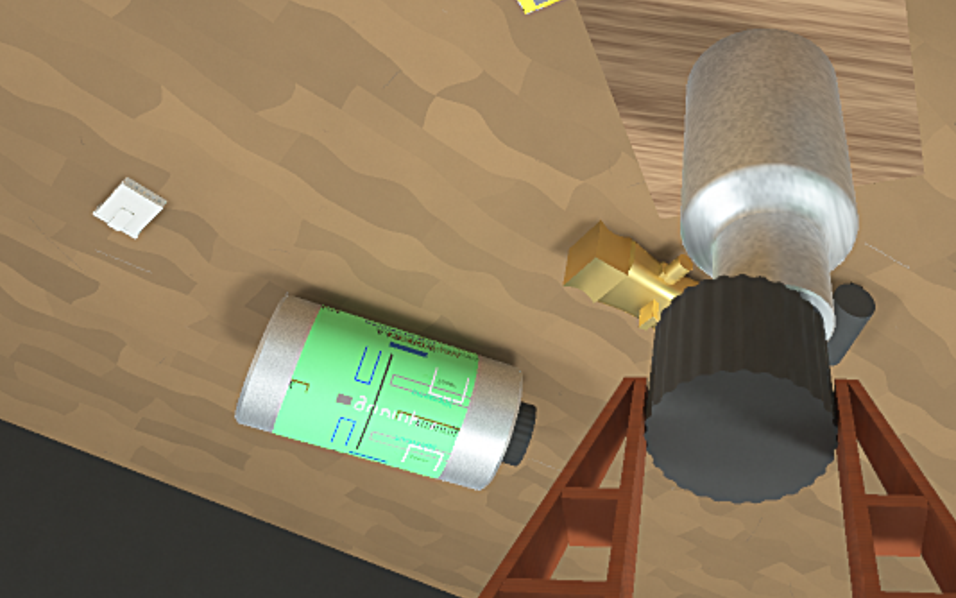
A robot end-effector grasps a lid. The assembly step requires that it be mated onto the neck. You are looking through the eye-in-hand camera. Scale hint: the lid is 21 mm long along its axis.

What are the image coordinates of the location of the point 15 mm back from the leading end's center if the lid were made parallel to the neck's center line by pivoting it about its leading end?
(740, 421)

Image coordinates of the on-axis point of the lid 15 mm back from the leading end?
(739, 410)

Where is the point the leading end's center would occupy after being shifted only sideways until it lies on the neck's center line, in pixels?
(774, 346)

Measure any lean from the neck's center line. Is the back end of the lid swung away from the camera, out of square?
No

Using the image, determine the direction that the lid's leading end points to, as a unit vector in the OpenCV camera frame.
[0.08, -0.56, 0.83]

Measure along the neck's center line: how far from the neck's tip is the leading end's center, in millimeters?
4.2 mm

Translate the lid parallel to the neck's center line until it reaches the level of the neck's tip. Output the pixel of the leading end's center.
(738, 321)

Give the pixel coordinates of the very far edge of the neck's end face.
(773, 362)

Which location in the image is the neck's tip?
(773, 326)

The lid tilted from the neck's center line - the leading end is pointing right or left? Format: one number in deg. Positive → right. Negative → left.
0
